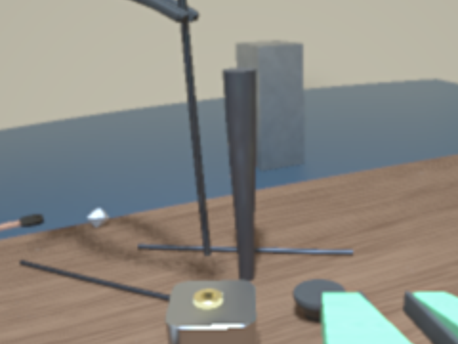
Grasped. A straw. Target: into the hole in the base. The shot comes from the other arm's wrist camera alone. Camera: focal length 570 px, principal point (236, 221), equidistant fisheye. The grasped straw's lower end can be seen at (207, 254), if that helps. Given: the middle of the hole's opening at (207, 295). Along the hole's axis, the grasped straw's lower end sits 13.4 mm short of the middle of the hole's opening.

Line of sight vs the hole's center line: 61°
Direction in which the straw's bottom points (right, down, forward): [0.08, 0.93, 0.36]
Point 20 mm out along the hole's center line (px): (205, 259)
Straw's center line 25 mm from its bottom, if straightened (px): (204, 209)
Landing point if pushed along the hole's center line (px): (209, 277)
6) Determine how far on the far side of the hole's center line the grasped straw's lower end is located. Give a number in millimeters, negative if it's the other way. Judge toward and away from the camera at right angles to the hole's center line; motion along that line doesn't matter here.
19.5
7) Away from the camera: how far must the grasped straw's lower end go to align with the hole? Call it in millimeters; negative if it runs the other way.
-19.5
